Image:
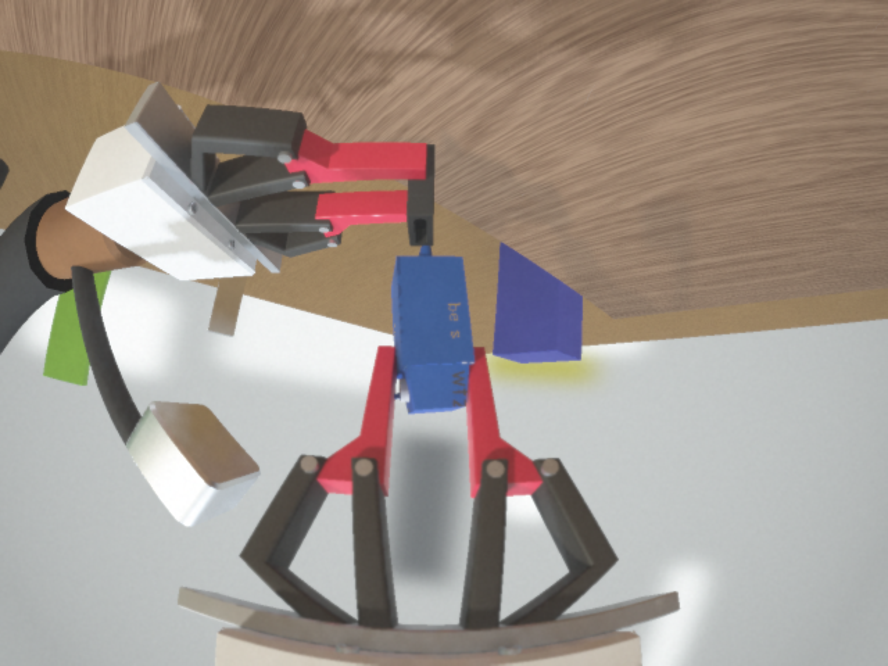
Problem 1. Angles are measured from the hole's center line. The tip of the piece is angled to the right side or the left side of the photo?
It is angled to the left side.
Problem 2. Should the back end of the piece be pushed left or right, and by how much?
Left, 5.2°
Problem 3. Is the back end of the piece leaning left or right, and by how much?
Right, 5.2°
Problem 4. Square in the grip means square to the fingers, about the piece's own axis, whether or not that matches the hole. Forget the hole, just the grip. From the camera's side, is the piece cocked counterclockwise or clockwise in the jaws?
clockwise
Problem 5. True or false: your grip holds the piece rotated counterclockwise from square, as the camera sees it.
False
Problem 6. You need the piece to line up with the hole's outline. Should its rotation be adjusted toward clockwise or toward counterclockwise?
It should be adjusted toward counterclockwise.
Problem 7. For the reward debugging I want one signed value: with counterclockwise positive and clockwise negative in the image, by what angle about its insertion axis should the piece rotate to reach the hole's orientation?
9.6°
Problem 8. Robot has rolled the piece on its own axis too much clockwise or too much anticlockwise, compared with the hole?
clockwise
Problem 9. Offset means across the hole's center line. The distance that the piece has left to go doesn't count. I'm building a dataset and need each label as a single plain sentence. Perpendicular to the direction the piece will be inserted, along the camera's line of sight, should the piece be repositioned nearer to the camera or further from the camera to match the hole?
It should be repositioned nearer to the camera.
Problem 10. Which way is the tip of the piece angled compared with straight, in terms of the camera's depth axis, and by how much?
Away from the camera, 3.7°
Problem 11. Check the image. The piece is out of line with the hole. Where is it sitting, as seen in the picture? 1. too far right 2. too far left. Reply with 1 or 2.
1
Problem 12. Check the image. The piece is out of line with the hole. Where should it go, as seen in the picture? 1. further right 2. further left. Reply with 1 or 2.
2
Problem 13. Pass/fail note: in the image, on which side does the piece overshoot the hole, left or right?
Right
